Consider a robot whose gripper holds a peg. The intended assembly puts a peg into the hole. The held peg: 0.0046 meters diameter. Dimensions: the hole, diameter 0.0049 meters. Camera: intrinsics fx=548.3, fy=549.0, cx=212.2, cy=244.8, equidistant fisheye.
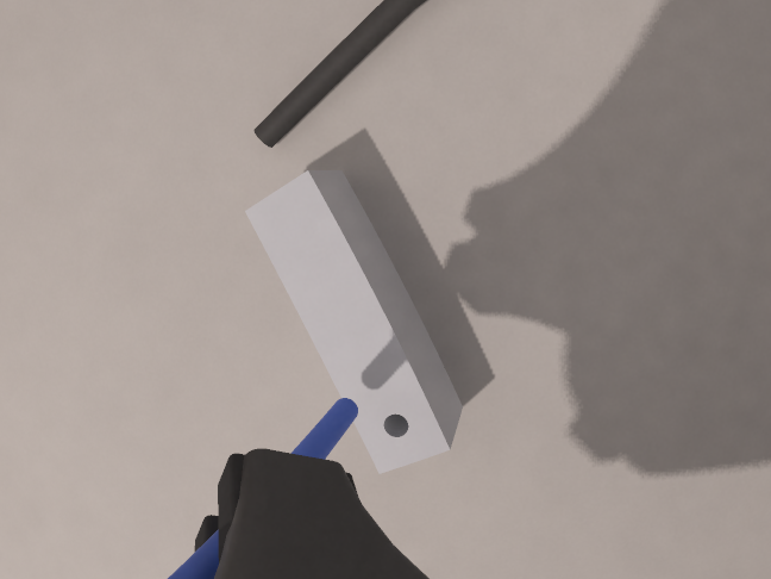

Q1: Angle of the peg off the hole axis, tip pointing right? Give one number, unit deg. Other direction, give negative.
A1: 0
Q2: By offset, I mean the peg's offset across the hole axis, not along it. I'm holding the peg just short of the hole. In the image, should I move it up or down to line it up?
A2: down
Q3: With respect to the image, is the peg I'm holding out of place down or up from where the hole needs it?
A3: up
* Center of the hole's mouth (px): (396, 425)
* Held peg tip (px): (346, 409)
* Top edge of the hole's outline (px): (397, 414)
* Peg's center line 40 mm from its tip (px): (238, 535)
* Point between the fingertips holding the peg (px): (270, 510)
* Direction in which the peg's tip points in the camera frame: [0.51, -0.12, 0.85]
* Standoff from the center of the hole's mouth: 9 mm
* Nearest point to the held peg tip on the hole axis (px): (385, 445)
